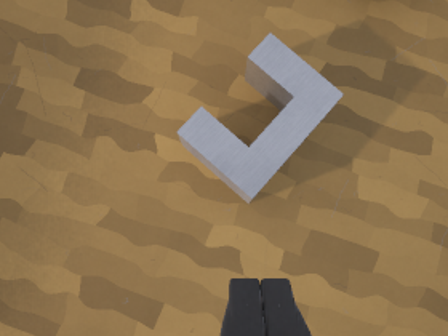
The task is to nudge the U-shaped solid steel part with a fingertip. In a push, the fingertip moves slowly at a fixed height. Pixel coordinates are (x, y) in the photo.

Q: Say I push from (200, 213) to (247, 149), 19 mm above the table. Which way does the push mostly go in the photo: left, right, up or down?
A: up

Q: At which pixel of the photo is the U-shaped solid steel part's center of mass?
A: (264, 126)

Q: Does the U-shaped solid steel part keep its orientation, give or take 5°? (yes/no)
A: yes
